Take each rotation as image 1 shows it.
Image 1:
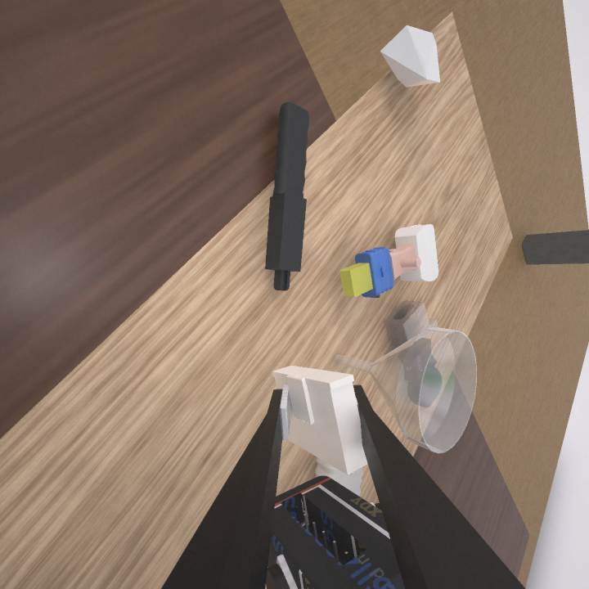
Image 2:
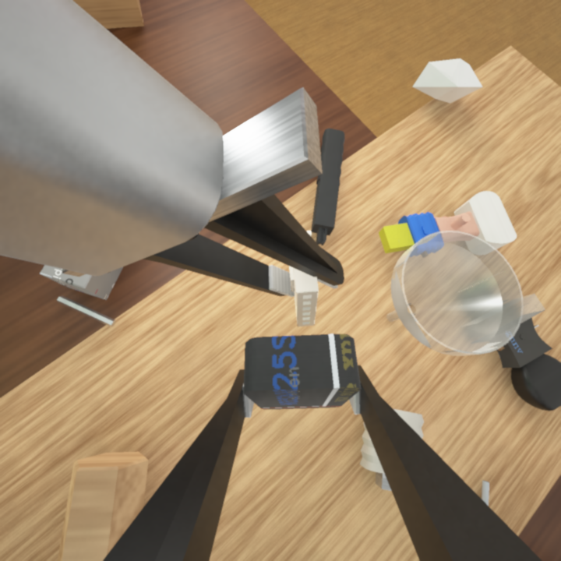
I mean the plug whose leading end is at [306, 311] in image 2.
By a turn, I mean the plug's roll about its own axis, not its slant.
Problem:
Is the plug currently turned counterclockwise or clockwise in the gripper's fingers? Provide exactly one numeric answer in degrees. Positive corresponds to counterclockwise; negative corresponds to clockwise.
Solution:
32
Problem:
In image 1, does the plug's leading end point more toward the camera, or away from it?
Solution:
away
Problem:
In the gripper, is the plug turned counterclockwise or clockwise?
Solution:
counterclockwise
